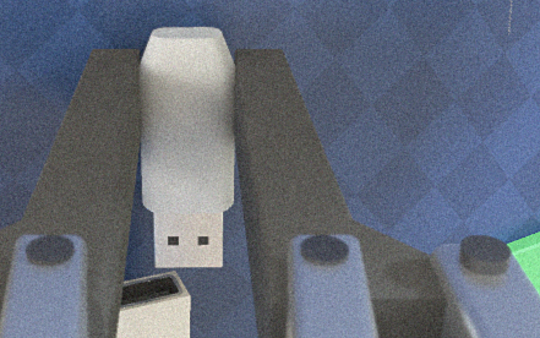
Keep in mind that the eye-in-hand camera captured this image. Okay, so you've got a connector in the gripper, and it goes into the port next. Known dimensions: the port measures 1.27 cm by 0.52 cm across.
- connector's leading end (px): (188, 261)
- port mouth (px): (141, 291)
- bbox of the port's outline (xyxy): [102, 276, 180, 308]
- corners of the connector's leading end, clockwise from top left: (155, 254), (221, 253), (222, 268), (154, 268)
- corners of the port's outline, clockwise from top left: (102, 290), (170, 276), (180, 292), (110, 308)
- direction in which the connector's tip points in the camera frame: [0.01, 0.92, 0.39]
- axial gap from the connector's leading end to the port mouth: 4.0 mm
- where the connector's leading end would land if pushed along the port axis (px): (188, 279)
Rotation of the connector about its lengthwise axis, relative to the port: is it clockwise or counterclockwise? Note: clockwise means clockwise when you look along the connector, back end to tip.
clockwise
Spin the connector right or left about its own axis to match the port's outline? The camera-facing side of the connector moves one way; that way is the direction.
right
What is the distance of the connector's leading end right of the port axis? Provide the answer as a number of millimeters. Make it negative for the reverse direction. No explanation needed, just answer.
+8.5
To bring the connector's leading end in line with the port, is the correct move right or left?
left
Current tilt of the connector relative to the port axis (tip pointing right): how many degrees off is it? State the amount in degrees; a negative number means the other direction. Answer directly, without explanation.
+0.4
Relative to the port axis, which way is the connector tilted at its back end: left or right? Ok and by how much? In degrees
0.4° left
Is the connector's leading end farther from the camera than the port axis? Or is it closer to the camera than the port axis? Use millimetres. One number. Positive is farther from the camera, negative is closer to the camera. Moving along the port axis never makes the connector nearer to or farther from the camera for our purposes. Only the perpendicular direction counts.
+3.4
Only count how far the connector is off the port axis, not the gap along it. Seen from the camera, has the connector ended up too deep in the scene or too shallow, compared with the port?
Too deep
